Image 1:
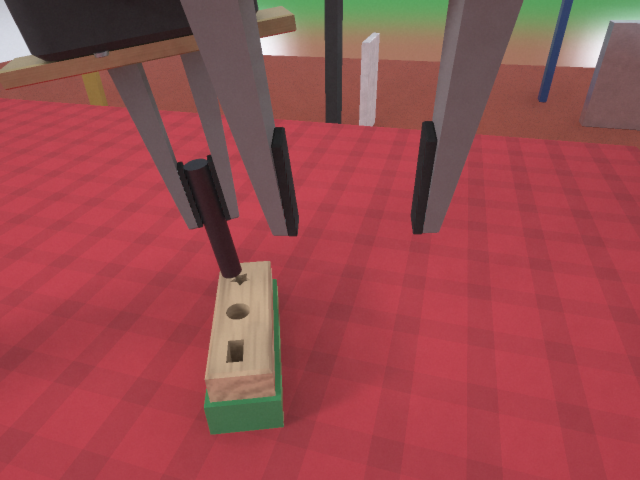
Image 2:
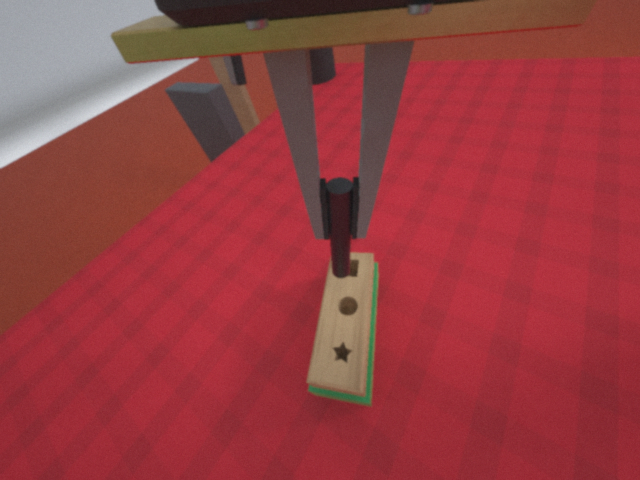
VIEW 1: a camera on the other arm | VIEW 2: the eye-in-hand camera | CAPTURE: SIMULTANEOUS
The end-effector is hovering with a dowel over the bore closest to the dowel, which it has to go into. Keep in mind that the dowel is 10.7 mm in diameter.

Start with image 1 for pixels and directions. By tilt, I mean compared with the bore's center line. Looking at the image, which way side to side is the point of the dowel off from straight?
Right

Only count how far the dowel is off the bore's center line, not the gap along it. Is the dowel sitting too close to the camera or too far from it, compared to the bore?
Too close

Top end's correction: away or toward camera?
away

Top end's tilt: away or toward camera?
toward

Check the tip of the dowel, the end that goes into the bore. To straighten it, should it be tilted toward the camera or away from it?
Toward the camera
